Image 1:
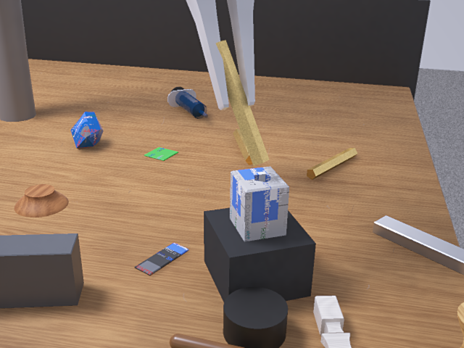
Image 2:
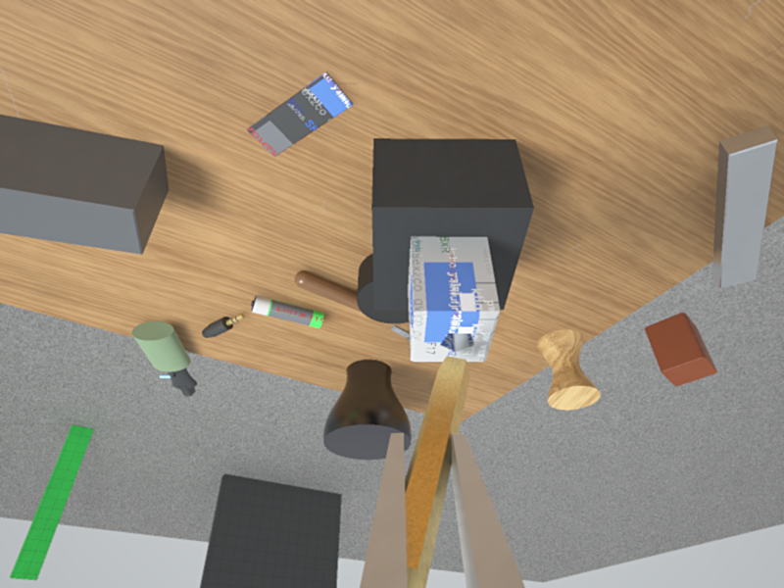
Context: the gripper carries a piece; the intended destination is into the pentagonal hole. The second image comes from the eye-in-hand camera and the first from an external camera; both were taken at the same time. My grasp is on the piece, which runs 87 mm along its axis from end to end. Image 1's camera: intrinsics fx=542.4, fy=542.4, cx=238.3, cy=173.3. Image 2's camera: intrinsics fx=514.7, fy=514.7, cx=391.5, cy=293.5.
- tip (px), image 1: [260, 162]
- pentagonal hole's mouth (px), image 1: [262, 177]
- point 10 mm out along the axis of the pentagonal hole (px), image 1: [263, 165]
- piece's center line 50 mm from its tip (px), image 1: [235, 95]
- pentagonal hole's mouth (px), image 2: [458, 341]
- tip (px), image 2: [454, 368]
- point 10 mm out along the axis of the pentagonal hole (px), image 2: [460, 363]
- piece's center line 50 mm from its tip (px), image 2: [429, 464]
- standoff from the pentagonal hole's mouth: 12.3 mm
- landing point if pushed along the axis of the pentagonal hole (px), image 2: [452, 342]
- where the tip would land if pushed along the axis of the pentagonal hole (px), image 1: [259, 178]
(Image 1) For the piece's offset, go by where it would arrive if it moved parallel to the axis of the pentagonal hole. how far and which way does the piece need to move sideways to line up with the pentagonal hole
2.1 mm right
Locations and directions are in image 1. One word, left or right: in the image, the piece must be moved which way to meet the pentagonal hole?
right
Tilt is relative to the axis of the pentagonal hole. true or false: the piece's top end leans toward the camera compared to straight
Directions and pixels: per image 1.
false
